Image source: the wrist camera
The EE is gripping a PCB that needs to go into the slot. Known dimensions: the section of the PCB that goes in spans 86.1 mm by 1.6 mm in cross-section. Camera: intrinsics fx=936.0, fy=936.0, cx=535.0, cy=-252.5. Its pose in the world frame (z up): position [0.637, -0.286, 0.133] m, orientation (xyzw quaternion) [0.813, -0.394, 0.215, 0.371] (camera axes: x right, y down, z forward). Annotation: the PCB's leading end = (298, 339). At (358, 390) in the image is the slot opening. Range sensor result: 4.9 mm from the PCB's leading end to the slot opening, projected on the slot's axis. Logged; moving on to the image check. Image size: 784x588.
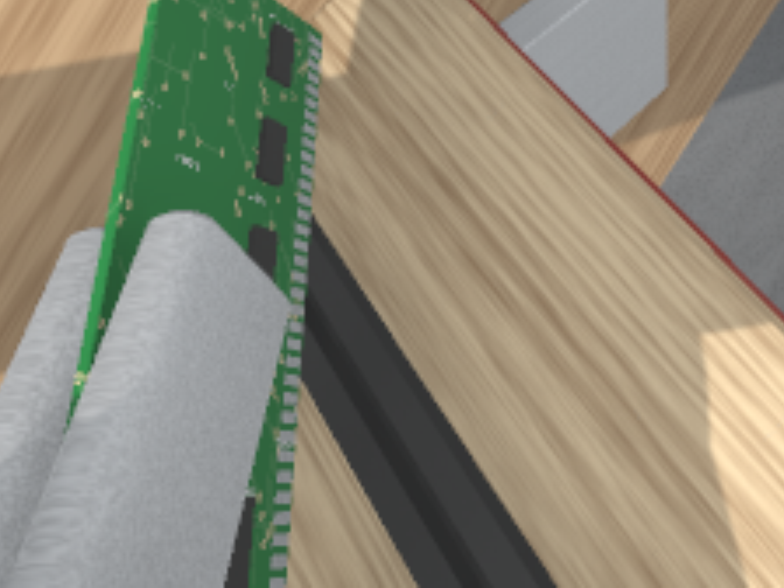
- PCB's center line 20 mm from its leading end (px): (212, 318)
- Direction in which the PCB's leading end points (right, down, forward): [0.33, 0.59, 0.74]
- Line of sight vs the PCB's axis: 32 deg
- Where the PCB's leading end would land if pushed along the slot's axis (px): (316, 343)
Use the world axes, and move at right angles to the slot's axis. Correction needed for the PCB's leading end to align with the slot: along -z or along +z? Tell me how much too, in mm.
9.2 mm +z
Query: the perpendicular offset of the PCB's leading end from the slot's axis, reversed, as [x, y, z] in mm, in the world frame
[1.5, -0.4, 9.2]
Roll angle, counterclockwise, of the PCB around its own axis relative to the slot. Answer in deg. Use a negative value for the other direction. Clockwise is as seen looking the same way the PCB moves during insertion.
-38
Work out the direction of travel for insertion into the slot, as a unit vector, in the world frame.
[-0.23, -0.97, 0.00]
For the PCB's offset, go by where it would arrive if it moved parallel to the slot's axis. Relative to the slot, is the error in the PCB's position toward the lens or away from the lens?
Away from the lens
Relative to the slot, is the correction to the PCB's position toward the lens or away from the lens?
Toward the lens
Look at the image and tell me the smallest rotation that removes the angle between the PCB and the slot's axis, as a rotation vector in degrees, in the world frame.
[0, 0, 0]
